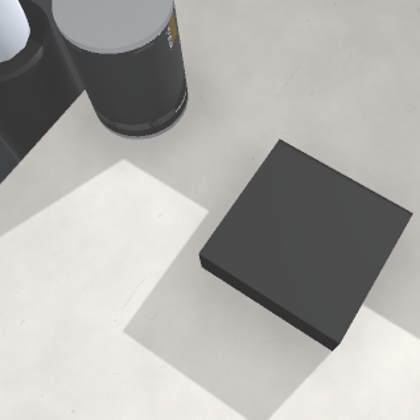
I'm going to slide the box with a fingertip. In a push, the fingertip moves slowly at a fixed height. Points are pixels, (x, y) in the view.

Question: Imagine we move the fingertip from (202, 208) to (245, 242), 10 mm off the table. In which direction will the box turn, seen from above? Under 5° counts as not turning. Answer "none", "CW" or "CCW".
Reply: CCW
